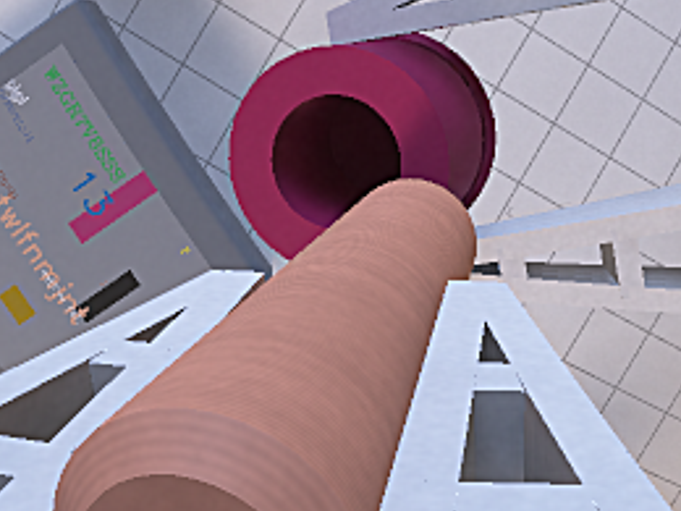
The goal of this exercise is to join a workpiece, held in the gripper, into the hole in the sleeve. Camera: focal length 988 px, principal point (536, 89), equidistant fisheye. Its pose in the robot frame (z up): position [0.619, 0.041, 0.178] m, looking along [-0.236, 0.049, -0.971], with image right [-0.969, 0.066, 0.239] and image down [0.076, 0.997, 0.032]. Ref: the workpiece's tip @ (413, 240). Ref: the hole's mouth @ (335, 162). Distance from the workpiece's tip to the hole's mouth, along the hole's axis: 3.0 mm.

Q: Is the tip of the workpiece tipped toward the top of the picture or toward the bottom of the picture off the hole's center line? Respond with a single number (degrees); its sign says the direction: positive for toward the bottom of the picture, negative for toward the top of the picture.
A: 1.8

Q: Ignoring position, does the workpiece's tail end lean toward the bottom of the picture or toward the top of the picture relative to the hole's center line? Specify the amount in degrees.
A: 1.8° up

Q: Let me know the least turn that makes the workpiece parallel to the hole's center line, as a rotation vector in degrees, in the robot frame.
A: [-1, 6, 0]

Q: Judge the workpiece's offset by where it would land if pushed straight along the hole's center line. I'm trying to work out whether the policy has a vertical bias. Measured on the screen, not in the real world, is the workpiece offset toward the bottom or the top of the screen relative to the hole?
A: Bottom

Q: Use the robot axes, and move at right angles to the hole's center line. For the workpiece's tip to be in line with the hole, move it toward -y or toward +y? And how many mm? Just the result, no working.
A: 8.4 mm -y

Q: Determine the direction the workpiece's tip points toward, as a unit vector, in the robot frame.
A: [-0.24, 0.01, -0.97]

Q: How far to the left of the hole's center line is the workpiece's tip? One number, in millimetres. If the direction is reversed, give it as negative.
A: -9.6

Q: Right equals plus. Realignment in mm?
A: -9.6 mm

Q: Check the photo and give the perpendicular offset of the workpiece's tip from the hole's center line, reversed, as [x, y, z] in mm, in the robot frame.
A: [8.5, -8.4, -2.9]

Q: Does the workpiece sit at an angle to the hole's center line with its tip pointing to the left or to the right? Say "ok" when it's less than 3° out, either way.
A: Left

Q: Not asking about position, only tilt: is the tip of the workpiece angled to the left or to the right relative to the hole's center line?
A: Left
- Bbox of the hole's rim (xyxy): [271, 94, 401, 229]
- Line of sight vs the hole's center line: 19.7°
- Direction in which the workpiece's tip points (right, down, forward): [0.01, -0.04, 1.00]
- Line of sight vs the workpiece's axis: 13.5°
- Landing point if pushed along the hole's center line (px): (419, 234)
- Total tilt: 6.0°
